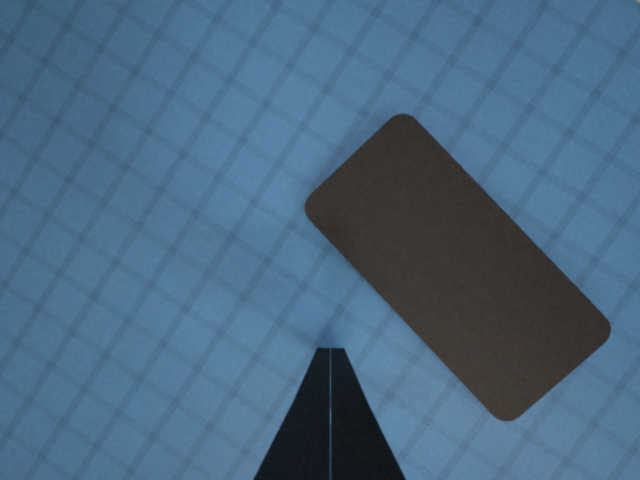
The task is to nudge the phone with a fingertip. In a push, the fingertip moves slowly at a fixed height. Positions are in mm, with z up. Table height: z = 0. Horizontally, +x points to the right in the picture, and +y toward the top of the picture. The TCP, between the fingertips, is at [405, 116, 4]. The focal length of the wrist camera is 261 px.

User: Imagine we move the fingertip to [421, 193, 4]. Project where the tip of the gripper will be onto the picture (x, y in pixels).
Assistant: [363, 200]

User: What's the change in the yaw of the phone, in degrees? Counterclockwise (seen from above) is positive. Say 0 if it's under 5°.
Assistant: -22
